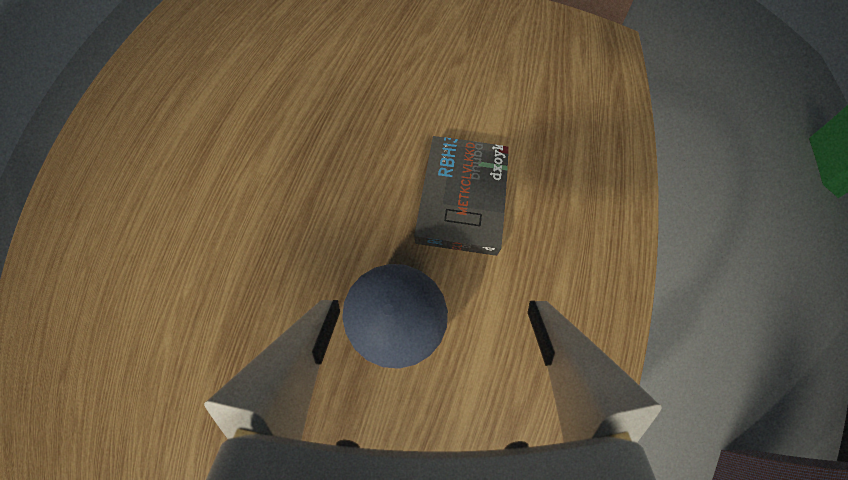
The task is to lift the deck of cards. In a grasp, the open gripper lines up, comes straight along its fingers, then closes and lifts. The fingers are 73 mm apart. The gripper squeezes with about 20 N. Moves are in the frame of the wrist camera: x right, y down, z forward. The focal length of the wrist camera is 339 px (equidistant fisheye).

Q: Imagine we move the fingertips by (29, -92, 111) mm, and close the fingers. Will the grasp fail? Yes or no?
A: Yes

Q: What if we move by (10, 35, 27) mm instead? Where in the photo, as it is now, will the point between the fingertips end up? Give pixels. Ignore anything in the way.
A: (452, 367)

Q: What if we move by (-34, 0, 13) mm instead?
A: (351, 300)

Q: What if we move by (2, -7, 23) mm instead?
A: (436, 281)

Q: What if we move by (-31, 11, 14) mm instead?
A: (360, 326)
